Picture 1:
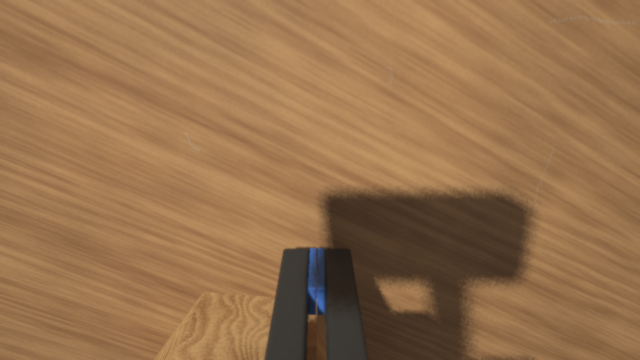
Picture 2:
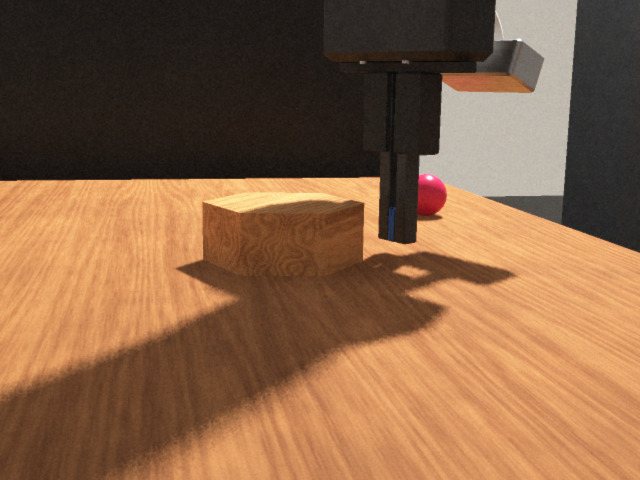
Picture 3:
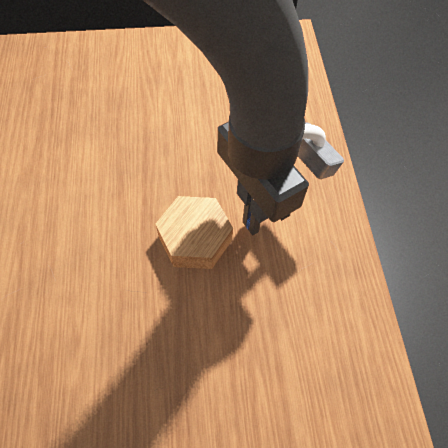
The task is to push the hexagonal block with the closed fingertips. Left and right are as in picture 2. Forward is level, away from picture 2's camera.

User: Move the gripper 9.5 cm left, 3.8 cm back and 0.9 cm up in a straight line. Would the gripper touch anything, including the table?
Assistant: Yes.
